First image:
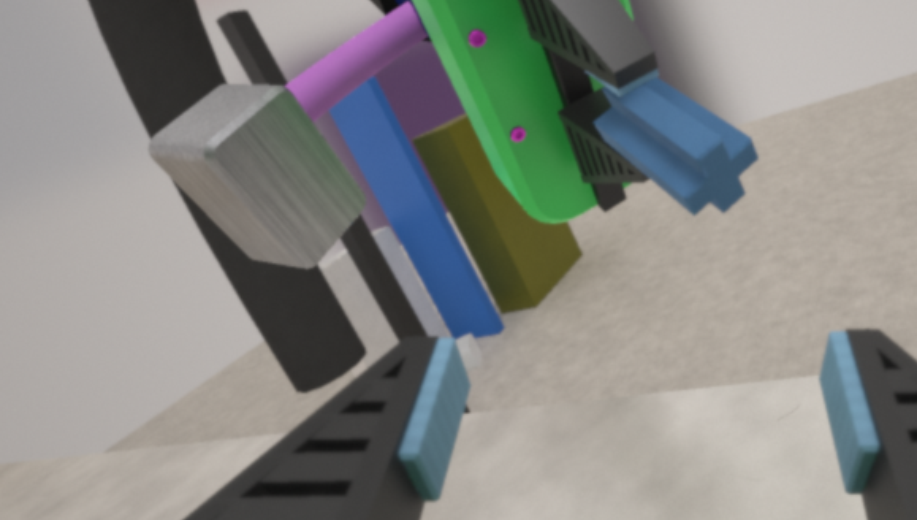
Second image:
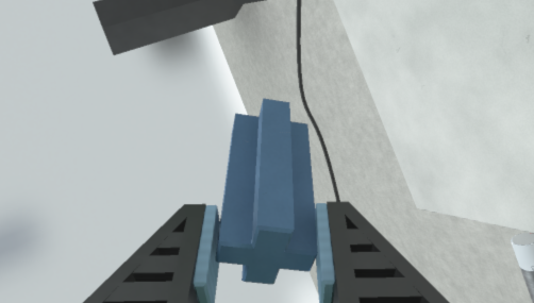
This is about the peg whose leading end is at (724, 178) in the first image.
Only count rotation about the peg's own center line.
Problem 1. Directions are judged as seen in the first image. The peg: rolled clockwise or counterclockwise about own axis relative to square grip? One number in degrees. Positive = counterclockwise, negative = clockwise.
13
